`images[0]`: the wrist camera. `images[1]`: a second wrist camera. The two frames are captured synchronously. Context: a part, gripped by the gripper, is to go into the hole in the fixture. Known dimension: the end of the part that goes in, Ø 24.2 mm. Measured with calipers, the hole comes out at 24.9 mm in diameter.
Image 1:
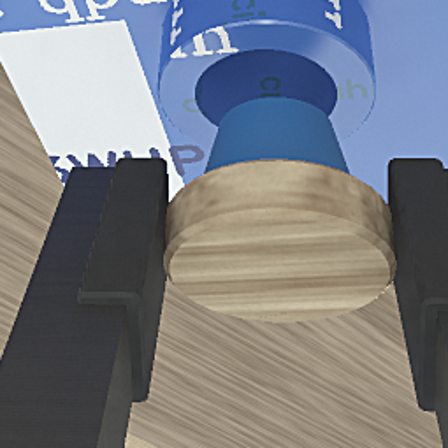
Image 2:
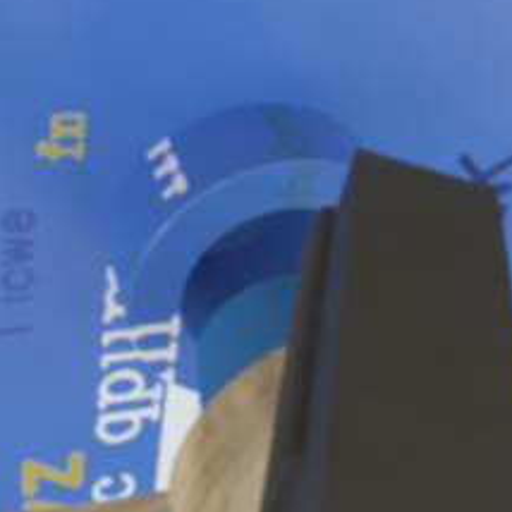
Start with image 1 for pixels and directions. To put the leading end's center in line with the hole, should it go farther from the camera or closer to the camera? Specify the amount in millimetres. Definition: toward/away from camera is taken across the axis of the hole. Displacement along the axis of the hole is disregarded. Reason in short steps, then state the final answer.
Image 1: leading end at (275, 131), hole at (265, 96)
Image 2: leading end at (273, 338), hole at (277, 288)
Let g be the gap along the axis, d the offset away from image 1's camera, and s the offset to the right in image 1
s ≈ 1.6 mm
In image 1 it looks 5.6 mm out along the axis: 0.78 g + 0.63 d = 5.6
In image 2 it looks -2.9 mm across the axis (right is positive): 0.82 d + 0.57 s = -2.9
Solving: g = 10.9 mm, d = -4.6 mm
Final answer: Farther, 4.6 mm
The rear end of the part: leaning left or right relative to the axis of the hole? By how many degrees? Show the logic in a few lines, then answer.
Leading end at (275, 131)
20 mm back along its center line: (277, 243)
If it were straight, that would be at (277, 240)
The difference has a component of 0.2 px right
At about 6.77 px/mm, that's 0.2 / 6.77 = 0.0 mm
Its rear end leans asin(0.0 / 20) = 0° that way
Final answer: 0°
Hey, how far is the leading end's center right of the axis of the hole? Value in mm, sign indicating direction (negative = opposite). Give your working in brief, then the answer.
Leading end at (275, 131), hole at (265, 96)
Gap along the axis ≈ 10.9 mm
Pushed straight in, it lands at (274, 79)
Its miss has a component of 9.3 px right
Scale that way ≈ 5.8 px/mm
Offset = 9.3 / 5.8 = 1.6 mm
Final answer: 1.6
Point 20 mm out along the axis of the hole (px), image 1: (266, 194)
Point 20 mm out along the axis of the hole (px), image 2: (332, 404)
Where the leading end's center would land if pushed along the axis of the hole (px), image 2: (246, 278)
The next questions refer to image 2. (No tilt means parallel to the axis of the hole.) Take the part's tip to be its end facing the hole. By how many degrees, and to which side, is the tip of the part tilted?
2° to the left
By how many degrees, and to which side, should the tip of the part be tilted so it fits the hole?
2° to the right
